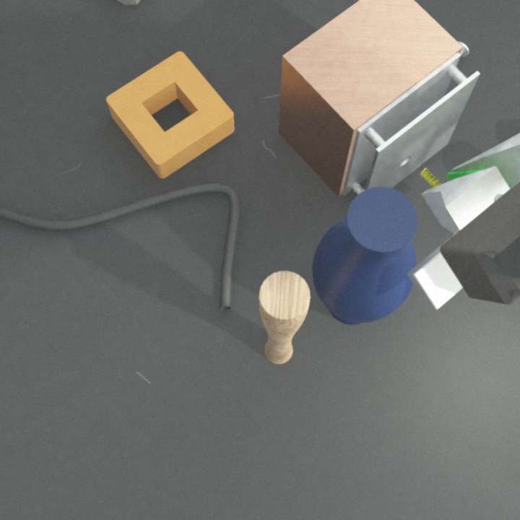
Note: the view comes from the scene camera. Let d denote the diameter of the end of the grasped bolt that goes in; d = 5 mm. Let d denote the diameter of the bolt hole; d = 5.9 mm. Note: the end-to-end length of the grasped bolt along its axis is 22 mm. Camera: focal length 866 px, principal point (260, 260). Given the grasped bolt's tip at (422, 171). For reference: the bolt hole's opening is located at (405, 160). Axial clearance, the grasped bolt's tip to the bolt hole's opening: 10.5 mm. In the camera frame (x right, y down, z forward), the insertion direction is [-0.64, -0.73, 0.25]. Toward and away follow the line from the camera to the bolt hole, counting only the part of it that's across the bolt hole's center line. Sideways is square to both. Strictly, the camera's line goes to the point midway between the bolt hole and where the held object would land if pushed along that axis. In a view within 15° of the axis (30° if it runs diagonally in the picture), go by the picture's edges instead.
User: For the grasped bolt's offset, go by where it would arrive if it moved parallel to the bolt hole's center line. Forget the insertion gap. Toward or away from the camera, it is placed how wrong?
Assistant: Too much toward the camera

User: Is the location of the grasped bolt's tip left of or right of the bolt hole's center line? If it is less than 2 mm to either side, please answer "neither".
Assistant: right

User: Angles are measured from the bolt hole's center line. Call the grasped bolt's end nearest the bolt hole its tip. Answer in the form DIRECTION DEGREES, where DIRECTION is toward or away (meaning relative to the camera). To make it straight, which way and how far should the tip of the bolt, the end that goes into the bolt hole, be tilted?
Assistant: away 9.3

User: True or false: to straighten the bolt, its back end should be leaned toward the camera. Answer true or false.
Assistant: true
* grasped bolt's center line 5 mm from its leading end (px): (430, 178)
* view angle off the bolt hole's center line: 77.2 degrees
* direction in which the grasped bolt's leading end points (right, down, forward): [-0.71, -0.70, 0.10]
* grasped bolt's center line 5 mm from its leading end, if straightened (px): (429, 178)
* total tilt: 9.6 degrees
